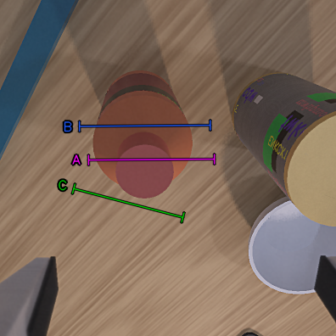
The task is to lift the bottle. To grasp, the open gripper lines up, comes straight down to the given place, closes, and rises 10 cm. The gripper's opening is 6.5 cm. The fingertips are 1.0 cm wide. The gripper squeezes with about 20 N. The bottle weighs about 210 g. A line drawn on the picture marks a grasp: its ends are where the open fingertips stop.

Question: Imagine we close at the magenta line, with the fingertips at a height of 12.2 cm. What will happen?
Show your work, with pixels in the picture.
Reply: Open fingertips: (88, 160) and (214, 159)
Way in: clear.
The fingers overlap it by 1.6 cm from their tips.
Width at the pads: 2.7 cm
Once gripped, the pads press on it head-on.
Weight: about 210 g
Center of mass: (141, 126), 0.1 cm horizontally from the middle of where it's gripped
The pads can hold that.
Answer: It's held firmly, and lifts cleanly.
